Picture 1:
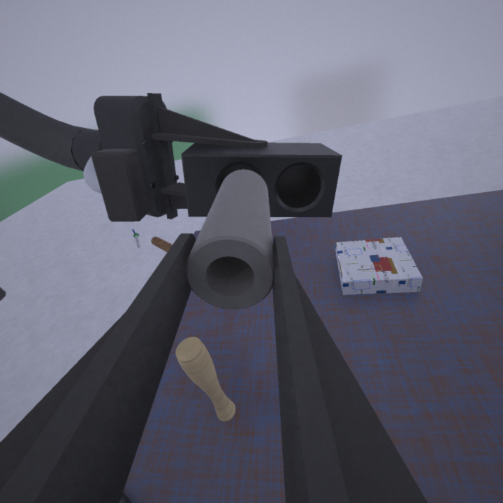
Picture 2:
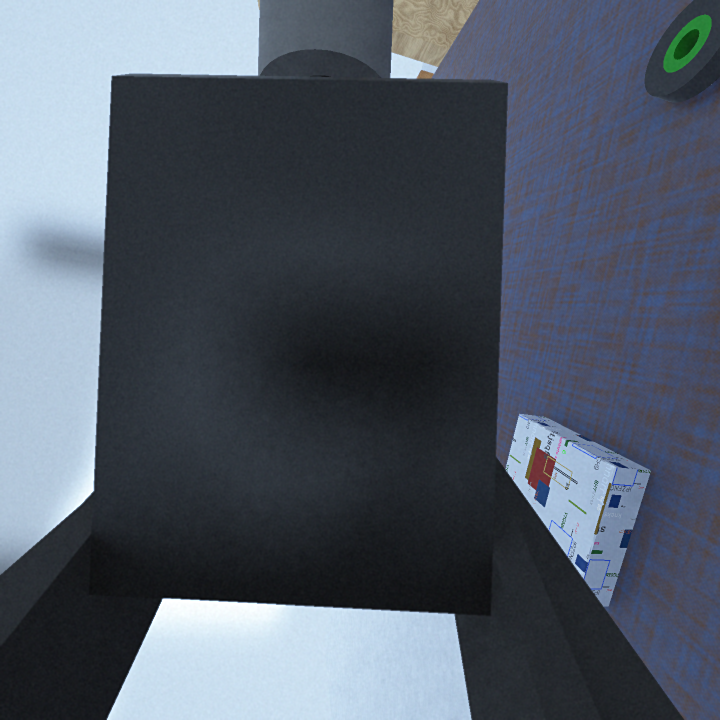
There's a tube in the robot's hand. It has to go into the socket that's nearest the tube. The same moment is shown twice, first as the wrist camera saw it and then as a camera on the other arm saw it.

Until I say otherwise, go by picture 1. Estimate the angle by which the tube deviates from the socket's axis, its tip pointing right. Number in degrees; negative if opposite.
+2.6
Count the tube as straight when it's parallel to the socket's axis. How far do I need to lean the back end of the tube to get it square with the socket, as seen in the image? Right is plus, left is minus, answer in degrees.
2.6°
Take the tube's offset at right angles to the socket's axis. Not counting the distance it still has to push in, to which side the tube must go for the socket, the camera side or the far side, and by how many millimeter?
To the far side, 3.5 mm.
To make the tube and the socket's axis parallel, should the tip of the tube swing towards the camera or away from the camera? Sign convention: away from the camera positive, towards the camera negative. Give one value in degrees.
+0.2
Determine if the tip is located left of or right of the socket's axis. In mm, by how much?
2.1 mm right
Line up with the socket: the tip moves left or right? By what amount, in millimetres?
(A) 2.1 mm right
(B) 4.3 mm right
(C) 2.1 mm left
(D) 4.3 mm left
C
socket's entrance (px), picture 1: (240, 187)
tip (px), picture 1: (244, 193)
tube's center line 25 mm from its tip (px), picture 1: (241, 210)
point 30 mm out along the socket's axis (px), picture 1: (239, 204)
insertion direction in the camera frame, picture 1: [-0.02, -0.50, 0.87]
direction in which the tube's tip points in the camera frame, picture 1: [0.03, -0.50, 0.87]
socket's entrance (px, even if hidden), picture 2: (336, 210)
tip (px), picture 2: (324, 100)
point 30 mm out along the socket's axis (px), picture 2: (341, 57)
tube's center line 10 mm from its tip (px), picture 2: (326, 49)
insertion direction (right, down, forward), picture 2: [-0.04, 1.00, -0.01]
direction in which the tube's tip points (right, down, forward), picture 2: [-0.04, 1.00, 0.04]
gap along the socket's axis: 23.1 mm
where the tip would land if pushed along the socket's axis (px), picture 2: (320, 214)
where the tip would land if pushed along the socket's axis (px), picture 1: (244, 182)
